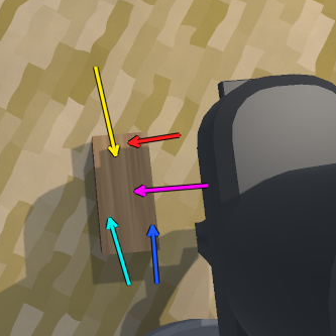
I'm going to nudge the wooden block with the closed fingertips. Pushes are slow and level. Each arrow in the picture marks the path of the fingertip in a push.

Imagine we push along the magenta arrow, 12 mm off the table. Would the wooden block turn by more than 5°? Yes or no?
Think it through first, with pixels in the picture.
The push goes from (206, 185) to (136, 191).
In the picture, it goes mostly left.
The center of mass is at (123, 192).
The push's line passes through the center of mass.
Pushing left, through the center of mass, slides it with almost no turn.
Answer: No
